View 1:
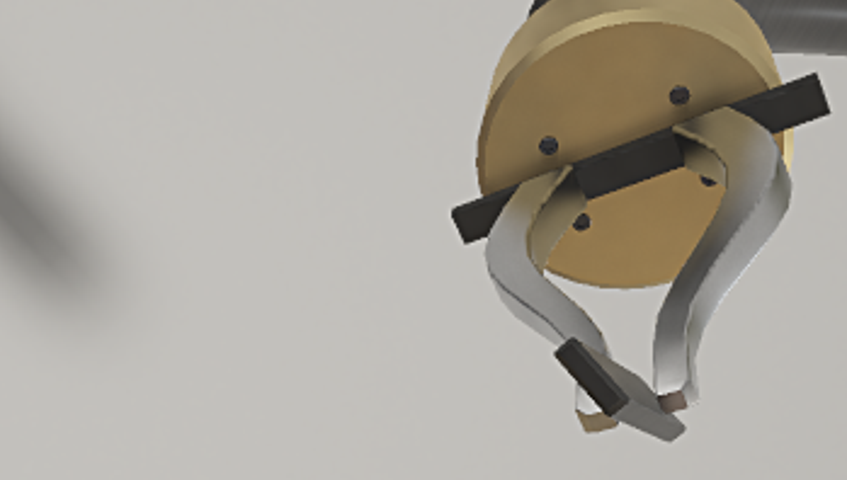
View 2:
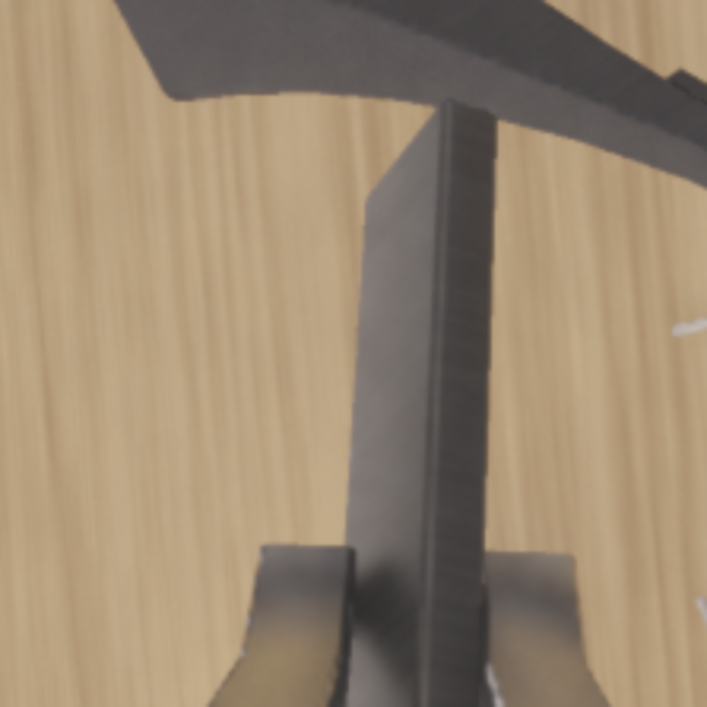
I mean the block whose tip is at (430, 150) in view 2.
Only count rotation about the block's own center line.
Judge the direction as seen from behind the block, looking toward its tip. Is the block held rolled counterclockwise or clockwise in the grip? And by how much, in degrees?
clockwise, 24°
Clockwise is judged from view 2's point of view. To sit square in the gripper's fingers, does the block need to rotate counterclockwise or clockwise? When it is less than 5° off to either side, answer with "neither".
counterclockwise
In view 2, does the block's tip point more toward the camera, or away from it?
away
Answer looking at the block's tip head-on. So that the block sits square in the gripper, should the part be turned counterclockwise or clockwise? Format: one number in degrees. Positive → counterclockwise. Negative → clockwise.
-24
